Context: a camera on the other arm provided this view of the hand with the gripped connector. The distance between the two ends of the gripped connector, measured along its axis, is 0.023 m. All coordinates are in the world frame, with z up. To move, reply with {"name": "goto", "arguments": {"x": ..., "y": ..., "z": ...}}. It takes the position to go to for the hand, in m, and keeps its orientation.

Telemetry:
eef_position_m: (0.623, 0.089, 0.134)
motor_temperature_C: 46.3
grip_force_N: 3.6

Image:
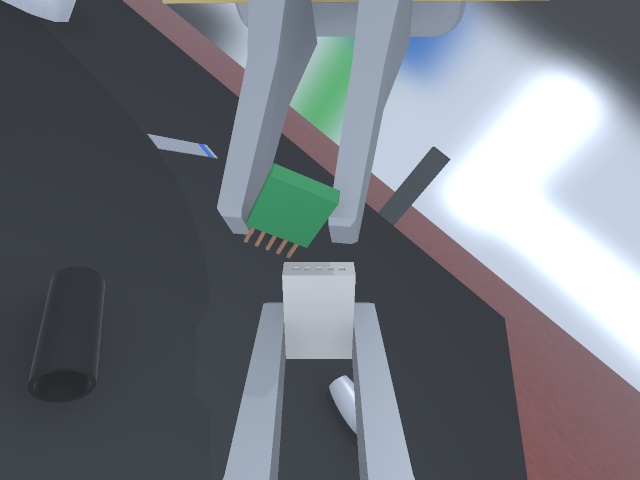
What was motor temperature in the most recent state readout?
46.3 C
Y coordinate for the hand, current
0.089 m
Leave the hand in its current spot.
{"name": "goto", "arguments": {"x": 0.623, "y": 0.089, "z": 0.134}}
